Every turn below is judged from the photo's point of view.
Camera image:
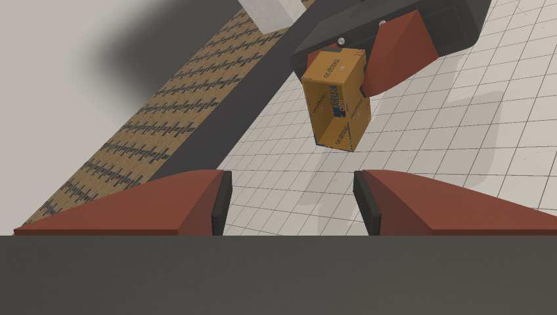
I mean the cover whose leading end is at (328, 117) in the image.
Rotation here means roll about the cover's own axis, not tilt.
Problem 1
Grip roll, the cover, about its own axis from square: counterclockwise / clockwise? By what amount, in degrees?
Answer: 24° clockwise
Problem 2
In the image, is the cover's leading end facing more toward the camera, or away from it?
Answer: toward
